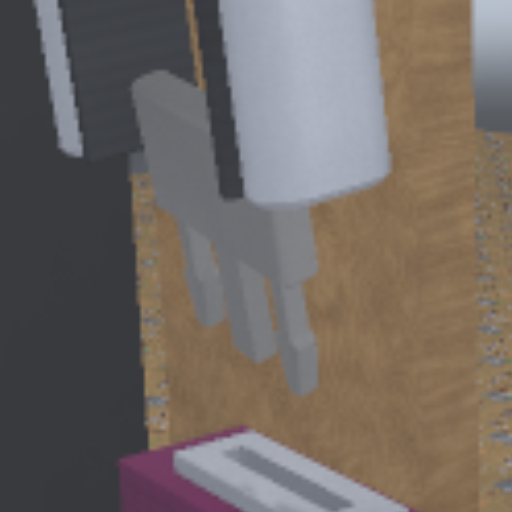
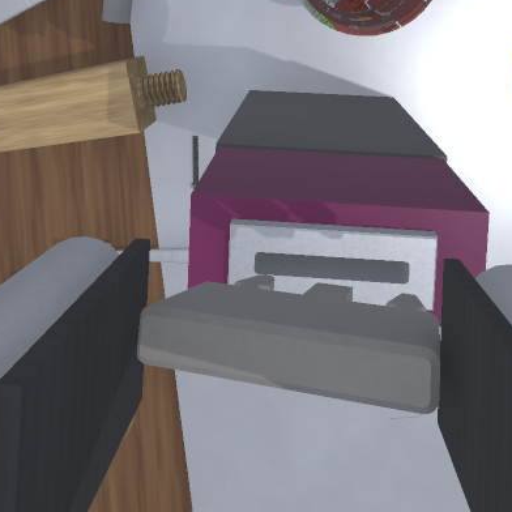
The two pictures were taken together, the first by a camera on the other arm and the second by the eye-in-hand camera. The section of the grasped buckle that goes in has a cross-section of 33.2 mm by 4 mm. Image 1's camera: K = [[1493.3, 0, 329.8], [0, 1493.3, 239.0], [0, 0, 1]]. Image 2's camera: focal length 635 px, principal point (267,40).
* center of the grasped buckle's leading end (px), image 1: (256,351)
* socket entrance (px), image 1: (284,477)
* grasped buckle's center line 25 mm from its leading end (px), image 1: (231,222)
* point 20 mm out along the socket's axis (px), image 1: (279,364)
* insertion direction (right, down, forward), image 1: [0.04, 0.97, 0.23]
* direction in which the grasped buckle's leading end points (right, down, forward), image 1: [0.13, 0.84, 0.53]
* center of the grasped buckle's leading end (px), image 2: (334,295)
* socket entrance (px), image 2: (331,267)
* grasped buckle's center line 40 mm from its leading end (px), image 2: (286,347)
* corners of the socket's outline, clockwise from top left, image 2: (254,251), (409,261), (408,284), (253,273)
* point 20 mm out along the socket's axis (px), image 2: (335,311)
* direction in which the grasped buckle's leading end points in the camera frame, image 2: [0.25, 0.21, 0.94]
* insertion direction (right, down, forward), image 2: [0.06, -0.06, 1.00]
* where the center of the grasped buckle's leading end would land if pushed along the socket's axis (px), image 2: (330,247)
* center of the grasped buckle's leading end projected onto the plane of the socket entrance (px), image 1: (262,485)

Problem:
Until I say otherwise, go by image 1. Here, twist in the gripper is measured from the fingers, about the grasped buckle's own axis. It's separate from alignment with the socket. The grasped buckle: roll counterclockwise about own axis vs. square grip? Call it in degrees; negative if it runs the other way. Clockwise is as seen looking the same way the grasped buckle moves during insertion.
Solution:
-2

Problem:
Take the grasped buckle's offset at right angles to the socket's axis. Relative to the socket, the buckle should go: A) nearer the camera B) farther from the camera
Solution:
B

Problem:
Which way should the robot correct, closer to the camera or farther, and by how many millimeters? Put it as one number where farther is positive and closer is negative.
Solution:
+3.0 mm

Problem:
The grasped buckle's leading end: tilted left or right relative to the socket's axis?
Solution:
right

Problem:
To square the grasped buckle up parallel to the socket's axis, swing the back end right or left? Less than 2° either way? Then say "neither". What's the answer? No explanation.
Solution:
right

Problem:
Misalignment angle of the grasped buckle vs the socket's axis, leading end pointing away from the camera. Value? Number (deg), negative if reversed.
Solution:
19

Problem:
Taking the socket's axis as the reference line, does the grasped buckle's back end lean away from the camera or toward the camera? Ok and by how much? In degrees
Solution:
toward, 19°
